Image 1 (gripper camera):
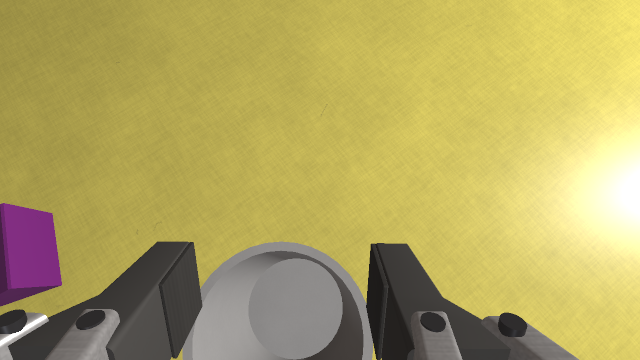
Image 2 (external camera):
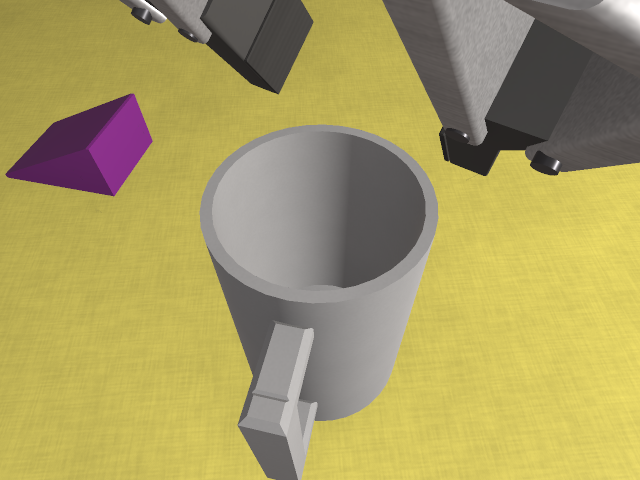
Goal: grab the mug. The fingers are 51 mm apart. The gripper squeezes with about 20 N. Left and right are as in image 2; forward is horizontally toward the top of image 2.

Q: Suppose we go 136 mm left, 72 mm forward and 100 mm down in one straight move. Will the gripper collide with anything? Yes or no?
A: Yes
